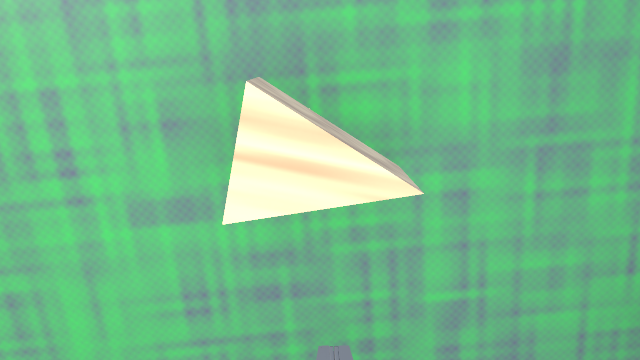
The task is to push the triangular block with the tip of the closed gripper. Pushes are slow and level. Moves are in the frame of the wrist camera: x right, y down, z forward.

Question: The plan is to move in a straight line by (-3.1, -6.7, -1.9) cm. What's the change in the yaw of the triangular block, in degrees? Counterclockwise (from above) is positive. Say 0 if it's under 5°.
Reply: -48

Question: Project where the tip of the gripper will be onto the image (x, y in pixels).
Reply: (221, 139)

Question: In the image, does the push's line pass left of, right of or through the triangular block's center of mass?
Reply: Left of it
